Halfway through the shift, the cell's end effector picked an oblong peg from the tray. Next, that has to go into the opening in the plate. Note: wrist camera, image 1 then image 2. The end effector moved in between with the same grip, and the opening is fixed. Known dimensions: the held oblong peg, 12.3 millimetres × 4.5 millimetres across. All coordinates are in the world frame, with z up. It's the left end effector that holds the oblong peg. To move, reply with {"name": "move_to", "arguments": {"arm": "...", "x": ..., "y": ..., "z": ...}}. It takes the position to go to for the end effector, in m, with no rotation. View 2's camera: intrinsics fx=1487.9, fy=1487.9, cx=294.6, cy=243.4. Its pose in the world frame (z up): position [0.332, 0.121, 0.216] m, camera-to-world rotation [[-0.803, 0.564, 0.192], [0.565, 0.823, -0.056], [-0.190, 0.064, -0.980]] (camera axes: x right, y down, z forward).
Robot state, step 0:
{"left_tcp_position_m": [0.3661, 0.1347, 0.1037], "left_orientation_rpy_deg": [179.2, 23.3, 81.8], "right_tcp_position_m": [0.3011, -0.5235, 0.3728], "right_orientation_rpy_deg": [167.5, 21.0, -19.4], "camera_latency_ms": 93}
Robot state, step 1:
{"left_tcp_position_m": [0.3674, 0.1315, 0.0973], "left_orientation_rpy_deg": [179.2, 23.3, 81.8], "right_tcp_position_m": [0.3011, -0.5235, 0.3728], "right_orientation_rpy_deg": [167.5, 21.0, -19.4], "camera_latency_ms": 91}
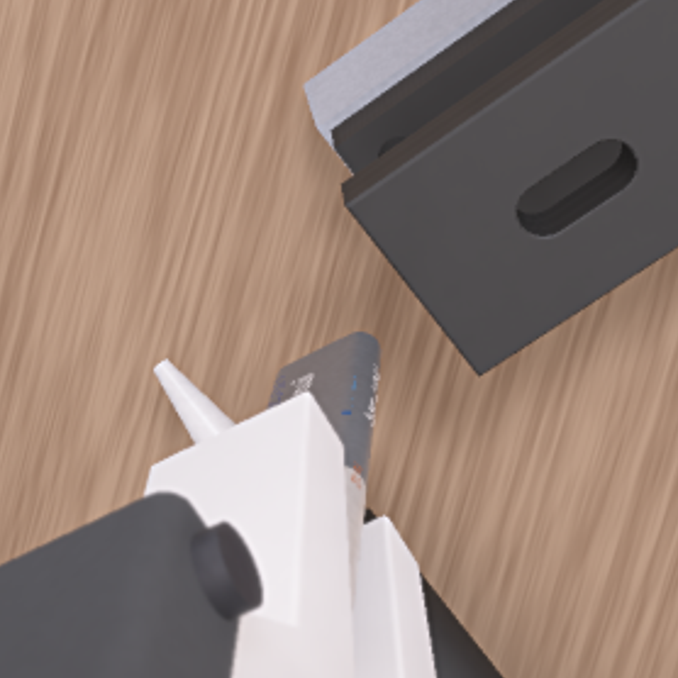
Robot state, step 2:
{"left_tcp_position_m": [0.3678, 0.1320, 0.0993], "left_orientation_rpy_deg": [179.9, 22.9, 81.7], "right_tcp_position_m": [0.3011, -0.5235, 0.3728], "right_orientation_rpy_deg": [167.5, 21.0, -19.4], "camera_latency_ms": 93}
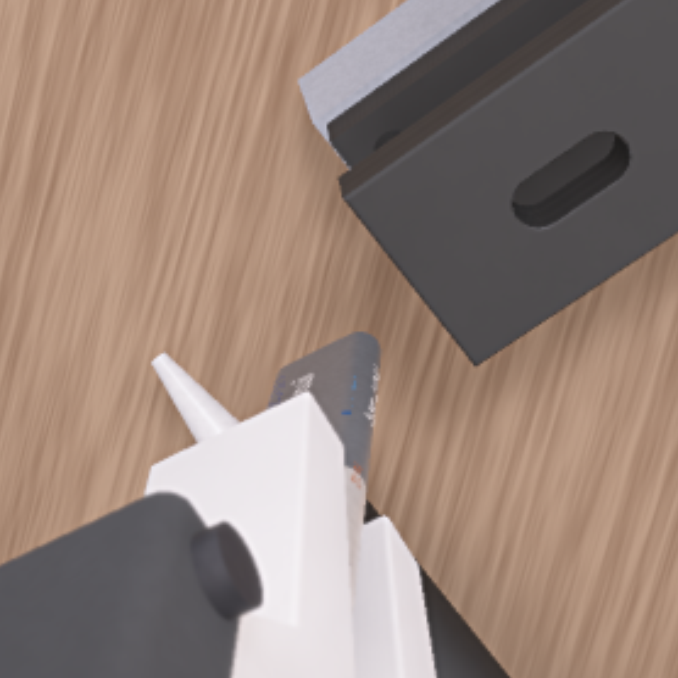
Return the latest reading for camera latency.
93 ms
